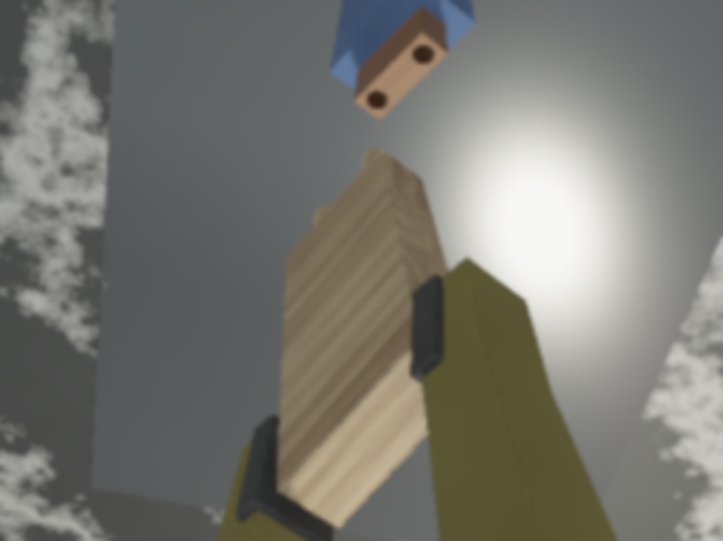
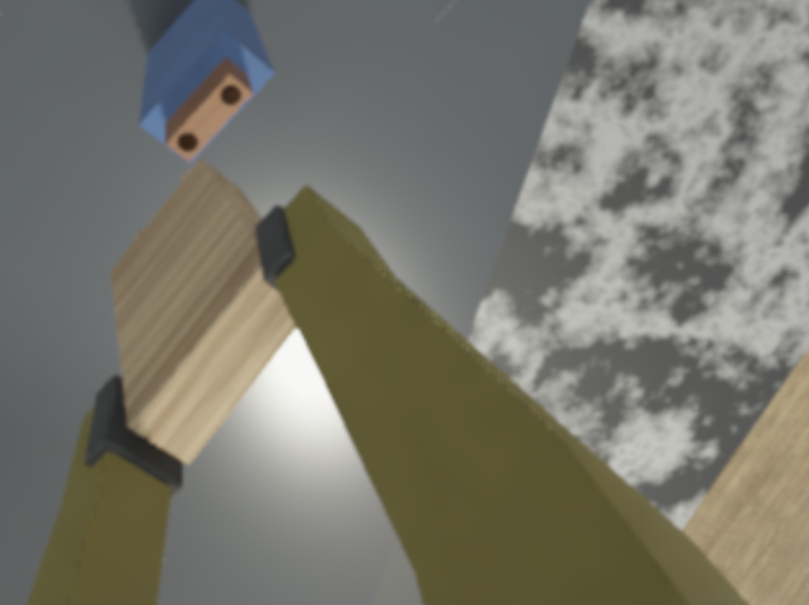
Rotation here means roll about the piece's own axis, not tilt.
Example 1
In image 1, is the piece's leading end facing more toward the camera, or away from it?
away
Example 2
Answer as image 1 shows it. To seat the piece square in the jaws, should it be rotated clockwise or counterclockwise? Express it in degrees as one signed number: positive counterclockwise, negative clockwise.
0
